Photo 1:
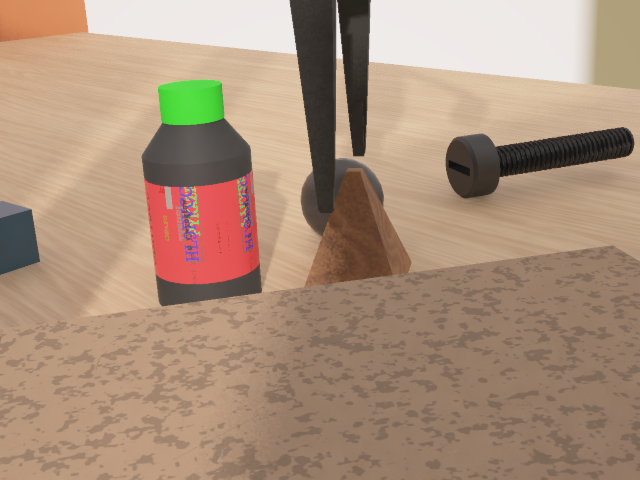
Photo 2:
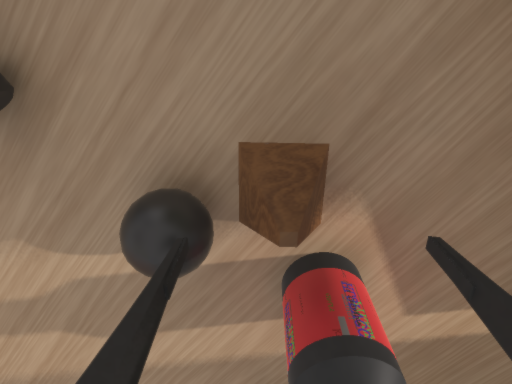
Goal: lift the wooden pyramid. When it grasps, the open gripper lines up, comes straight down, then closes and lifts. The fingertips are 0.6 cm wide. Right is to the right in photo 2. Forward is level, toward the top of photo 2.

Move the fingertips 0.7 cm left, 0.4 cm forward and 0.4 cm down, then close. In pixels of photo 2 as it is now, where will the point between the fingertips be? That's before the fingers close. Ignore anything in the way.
[288, 227]

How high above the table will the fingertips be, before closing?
4.6 cm

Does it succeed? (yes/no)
yes
